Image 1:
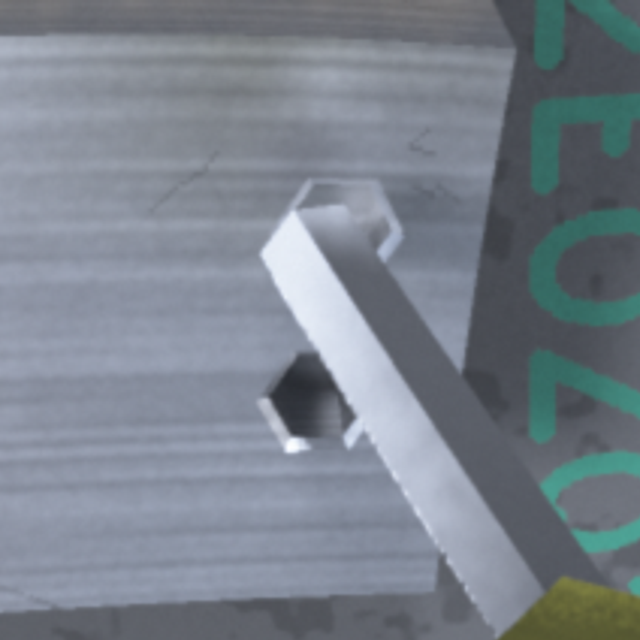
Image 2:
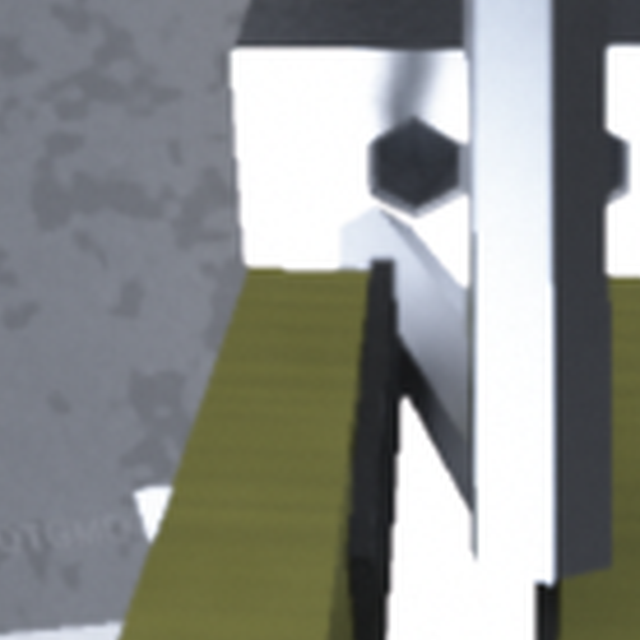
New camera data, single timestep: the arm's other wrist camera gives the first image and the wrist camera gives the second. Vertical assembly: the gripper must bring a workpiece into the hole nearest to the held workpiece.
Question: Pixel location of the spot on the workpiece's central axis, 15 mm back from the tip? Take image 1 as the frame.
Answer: x=405, y=392

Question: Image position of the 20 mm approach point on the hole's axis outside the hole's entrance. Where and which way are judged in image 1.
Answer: x=358, y=377

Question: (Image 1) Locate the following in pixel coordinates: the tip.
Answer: x=308, y=243

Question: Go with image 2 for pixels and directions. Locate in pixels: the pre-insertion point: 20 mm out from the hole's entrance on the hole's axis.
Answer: x=398, y=296

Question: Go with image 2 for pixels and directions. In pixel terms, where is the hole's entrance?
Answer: x=416, y=169

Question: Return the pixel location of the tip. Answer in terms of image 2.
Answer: x=374, y=246

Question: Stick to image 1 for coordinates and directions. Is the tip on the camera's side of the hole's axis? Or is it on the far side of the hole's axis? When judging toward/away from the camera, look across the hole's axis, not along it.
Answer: camera's side

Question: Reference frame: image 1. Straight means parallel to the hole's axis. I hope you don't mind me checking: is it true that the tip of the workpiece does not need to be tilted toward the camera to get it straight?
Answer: Yes

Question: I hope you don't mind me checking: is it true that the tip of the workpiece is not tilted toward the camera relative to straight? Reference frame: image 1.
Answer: No

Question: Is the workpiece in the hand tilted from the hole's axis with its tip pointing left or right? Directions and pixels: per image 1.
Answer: left

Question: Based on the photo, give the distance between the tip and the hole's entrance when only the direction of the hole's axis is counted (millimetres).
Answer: 7.9

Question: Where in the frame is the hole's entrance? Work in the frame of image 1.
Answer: x=337, y=234

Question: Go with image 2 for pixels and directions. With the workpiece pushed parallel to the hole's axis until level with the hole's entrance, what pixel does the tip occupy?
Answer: x=381, y=198

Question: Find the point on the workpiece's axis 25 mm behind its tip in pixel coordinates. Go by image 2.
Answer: x=411, y=301

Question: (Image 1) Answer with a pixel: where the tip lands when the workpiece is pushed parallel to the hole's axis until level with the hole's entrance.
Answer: x=304, y=195

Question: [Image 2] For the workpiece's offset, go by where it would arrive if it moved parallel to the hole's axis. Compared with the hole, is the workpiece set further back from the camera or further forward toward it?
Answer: Further back

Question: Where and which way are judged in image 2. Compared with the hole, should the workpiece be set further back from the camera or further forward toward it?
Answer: Further forward
